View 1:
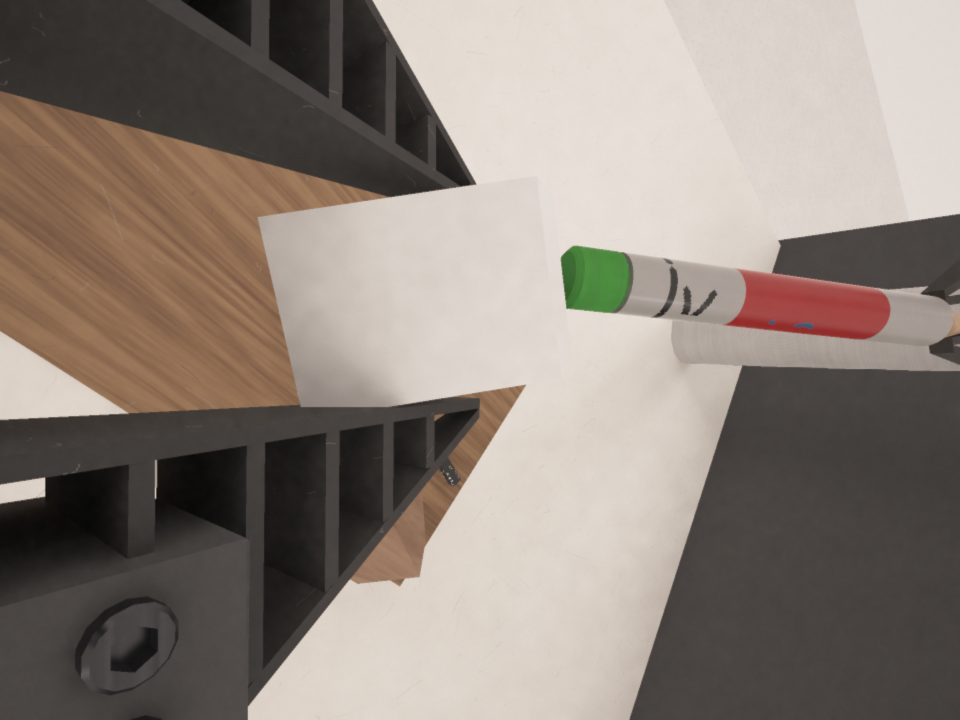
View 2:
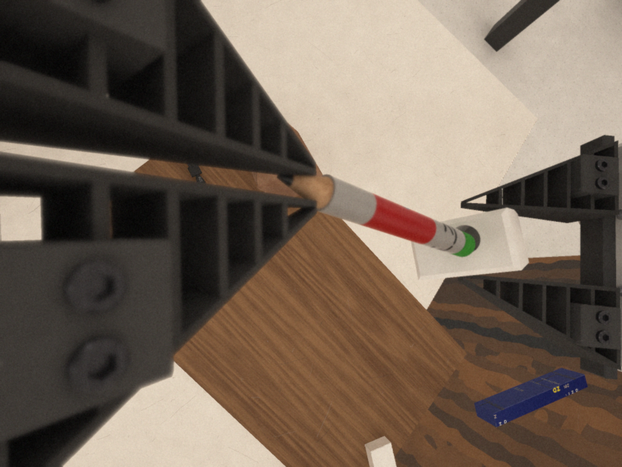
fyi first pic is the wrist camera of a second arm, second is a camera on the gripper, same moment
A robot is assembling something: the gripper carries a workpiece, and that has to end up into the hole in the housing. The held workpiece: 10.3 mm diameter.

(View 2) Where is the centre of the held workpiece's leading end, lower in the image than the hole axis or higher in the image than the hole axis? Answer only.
Lower
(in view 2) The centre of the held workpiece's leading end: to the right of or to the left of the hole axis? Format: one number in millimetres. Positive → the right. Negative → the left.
+0.7
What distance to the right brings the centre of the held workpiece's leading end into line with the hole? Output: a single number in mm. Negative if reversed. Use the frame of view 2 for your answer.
-0.7
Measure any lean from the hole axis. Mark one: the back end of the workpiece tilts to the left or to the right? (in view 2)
left
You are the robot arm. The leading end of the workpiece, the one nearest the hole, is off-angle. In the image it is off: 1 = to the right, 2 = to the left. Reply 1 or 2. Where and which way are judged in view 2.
1
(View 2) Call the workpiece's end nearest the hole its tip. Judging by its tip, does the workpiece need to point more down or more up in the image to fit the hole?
up
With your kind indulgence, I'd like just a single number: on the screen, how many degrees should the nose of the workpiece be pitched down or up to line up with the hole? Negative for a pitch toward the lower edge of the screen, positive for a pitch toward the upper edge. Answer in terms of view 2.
+13°
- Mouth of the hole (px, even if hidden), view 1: [542, 295]
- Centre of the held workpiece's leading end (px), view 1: [564, 276]
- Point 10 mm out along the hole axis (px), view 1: [602, 285]
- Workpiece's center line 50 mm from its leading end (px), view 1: [808, 306]
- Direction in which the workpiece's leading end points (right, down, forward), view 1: [-0.96, -0.07, -0.26]
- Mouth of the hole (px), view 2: [464, 239]
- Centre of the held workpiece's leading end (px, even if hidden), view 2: [463, 245]
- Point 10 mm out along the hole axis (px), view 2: [458, 240]
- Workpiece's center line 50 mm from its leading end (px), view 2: [390, 218]
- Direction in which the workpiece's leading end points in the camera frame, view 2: [0.77, 0.20, 0.60]
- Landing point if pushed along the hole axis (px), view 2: [466, 244]
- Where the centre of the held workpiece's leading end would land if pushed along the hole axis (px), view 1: [541, 280]
